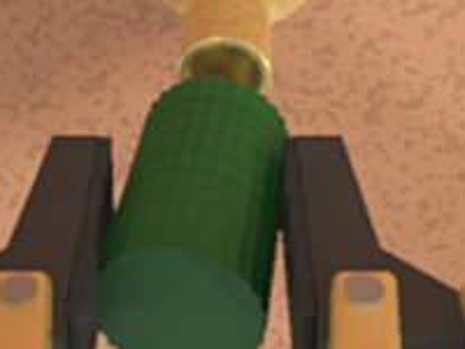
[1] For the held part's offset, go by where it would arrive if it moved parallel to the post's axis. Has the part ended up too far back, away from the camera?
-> Yes

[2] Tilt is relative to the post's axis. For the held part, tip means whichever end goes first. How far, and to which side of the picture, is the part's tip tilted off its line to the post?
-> 6.0° to the right

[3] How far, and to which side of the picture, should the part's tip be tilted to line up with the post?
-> 6.0° to the left

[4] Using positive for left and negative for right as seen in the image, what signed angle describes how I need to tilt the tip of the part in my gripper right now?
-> 6.0°
